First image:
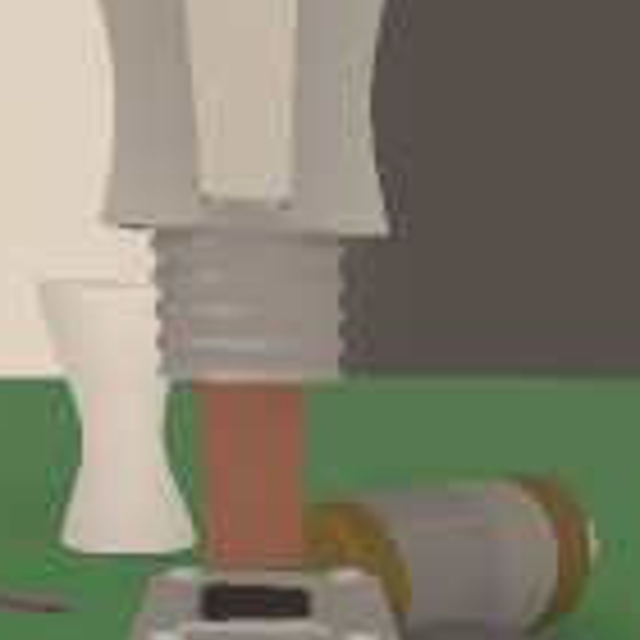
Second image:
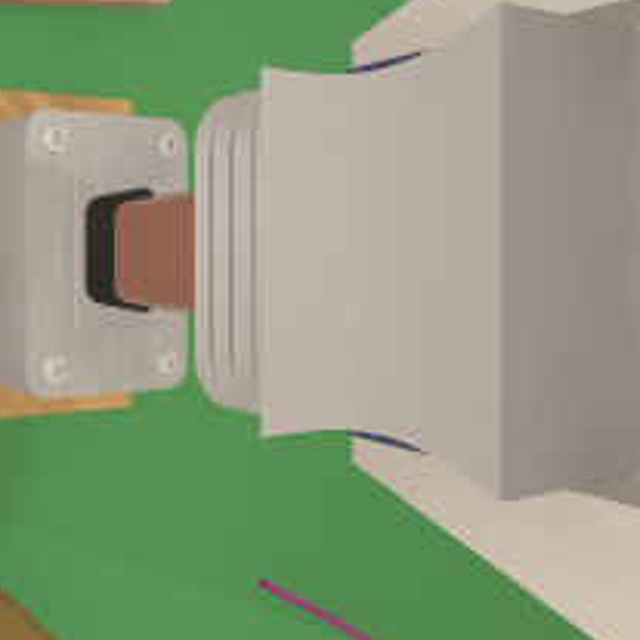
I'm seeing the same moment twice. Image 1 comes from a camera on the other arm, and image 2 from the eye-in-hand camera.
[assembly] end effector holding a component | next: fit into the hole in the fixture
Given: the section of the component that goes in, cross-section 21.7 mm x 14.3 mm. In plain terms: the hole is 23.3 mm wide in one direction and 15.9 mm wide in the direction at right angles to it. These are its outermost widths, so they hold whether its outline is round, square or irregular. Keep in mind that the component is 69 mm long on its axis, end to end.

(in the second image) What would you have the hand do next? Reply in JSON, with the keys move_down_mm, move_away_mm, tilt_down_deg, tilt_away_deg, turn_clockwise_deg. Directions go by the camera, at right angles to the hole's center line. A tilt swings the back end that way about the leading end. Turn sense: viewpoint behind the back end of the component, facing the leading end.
{"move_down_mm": -0.4, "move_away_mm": 0.2, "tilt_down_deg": 0, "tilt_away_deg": 0, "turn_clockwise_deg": 0}
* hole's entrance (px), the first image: (255, 601)
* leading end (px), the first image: (255, 555)
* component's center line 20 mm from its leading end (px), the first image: (252, 409)
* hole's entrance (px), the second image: (121, 250)
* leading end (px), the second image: (144, 252)
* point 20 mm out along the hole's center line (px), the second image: (198, 249)
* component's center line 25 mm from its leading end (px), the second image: (253, 252)
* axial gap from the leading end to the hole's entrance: 6.6 mm
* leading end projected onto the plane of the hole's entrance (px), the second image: (120, 252)
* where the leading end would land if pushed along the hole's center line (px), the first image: (256, 601)
